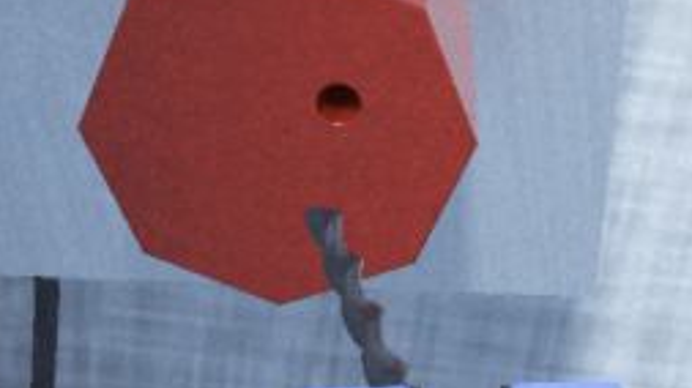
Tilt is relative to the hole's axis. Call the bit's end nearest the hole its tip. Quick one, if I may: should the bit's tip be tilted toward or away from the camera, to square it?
Toward

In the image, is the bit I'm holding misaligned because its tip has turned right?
No

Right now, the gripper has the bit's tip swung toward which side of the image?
Left

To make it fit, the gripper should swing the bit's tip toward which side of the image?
Right

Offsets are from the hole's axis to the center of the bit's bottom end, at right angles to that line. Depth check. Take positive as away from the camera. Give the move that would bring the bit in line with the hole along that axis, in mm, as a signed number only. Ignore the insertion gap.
+2.7
